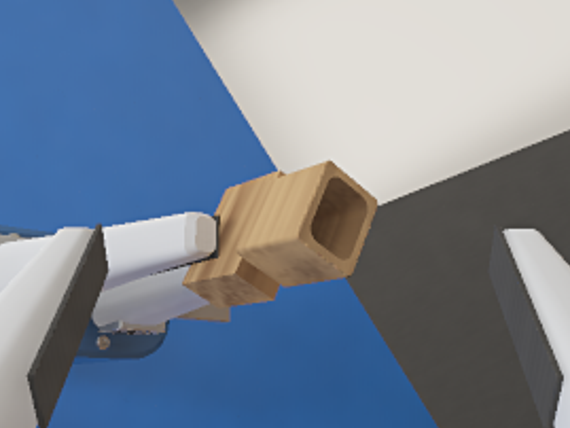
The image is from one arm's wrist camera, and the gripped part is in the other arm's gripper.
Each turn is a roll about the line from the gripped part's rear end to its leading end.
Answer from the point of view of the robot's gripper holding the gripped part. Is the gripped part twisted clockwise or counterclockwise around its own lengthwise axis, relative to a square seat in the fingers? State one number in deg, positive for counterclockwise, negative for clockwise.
24.7
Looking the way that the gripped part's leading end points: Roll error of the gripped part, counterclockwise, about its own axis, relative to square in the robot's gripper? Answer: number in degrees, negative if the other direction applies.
24.7
